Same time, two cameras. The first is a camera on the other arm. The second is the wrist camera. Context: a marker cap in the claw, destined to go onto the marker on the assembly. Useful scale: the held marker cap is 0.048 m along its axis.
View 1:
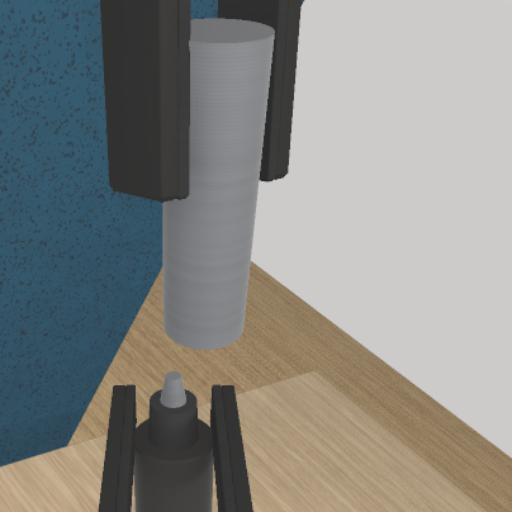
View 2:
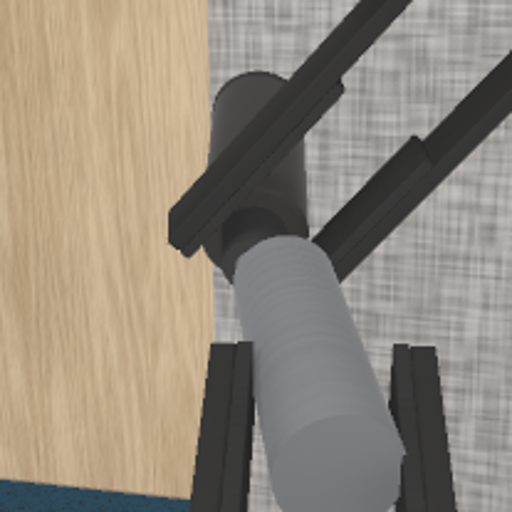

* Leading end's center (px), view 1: [203, 325]
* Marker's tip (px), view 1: [173, 375]
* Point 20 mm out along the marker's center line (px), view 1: [173, 290]
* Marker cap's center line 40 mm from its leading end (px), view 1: [214, 92]
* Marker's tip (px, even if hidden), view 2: [252, 287]
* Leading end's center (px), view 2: [283, 281]
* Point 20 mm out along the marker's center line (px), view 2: [250, 362]
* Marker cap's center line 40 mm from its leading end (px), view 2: [328, 434]
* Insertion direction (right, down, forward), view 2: [-0.03, -0.54, 0.84]
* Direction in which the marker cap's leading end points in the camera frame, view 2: [-0.14, -0.41, 0.90]
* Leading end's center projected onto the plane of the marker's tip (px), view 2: [283, 215]
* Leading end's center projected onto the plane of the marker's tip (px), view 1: [201, 411]
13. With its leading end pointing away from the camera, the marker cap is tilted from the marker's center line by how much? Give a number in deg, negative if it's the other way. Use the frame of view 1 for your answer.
+11
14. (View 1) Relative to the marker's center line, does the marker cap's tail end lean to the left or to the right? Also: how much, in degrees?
Right, 1°
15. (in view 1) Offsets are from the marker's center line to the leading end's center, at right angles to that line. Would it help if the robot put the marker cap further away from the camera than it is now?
Yes
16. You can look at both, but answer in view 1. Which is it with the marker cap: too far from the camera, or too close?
Too close to the camera, 13.1 mm.
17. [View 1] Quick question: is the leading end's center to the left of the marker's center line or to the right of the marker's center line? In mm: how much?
Right, 5.8 mm
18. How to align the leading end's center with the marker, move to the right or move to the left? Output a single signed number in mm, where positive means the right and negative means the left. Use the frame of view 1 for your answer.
-5.8
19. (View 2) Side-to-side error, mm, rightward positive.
4.7 mm
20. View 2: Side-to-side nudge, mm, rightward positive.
-4.7 mm
